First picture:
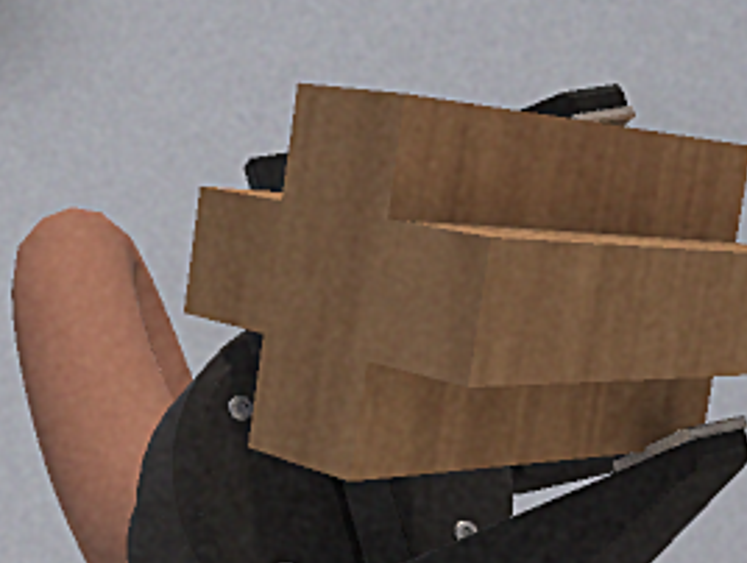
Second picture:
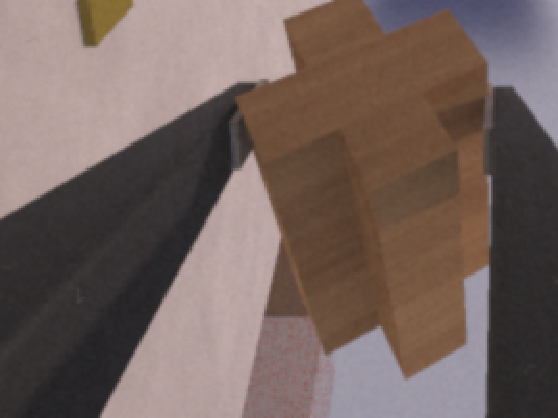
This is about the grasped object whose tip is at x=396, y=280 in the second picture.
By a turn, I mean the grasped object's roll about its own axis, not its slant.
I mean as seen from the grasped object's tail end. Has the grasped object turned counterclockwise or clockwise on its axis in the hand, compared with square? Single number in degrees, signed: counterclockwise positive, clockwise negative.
31.0

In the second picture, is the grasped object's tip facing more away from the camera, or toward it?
Away

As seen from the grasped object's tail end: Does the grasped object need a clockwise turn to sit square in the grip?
Yes

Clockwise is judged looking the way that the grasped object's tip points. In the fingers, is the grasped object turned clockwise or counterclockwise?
Counterclockwise

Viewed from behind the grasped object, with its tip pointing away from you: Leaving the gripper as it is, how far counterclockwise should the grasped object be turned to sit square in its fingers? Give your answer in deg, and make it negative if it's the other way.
-31.0
